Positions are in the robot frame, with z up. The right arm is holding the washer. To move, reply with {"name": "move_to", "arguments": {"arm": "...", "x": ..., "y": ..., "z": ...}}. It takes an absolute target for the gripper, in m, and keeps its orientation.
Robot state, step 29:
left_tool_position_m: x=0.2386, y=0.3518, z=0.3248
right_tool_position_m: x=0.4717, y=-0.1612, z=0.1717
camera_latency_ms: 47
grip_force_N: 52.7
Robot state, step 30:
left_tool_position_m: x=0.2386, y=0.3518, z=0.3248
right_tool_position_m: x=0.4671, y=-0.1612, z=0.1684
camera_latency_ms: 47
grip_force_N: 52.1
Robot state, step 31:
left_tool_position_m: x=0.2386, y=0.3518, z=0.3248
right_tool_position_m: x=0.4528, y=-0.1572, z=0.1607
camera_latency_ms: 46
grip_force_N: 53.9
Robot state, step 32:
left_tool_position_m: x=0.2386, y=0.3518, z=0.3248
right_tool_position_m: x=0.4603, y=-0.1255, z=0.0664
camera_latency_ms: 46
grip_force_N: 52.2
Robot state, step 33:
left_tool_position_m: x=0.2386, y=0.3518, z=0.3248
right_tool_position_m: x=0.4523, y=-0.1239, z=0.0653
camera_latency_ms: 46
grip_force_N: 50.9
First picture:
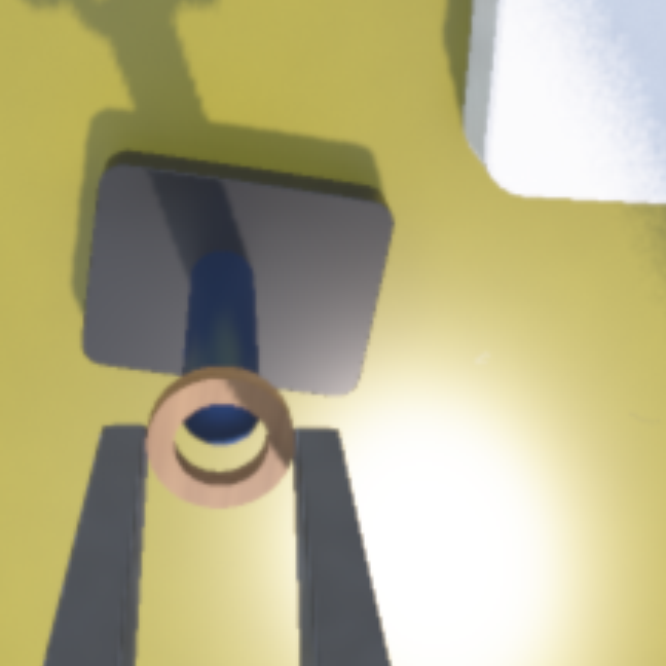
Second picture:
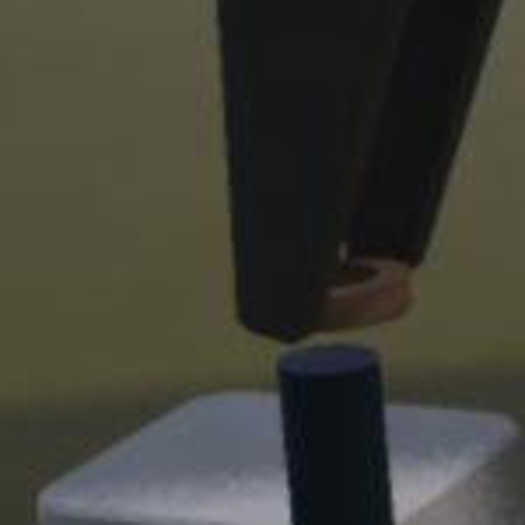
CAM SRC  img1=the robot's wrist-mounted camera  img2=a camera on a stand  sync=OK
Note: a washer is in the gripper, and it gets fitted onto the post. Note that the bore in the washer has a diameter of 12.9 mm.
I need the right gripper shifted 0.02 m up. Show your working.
Now at x=0.4523, y=-0.1239, z=0.0653
Move by x=0.0000, y=0.0000, z=0.0200
x: 0.4523 + 0.0000 = 0.4523
y: -0.1239 + 0.0000 = -0.1239
z: 0.0653 + 0.0200 = 0.0853
=> {"name": "move_to", "arguments": {"arm": "right", "x": 0.4523, "y": -0.1239, "z": 0.0853}}
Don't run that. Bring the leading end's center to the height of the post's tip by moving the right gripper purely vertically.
{"name": "move_to", "arguments": {"arm": "right", "x": 0.4523, "y": -0.1239, "z": 0.0599}}
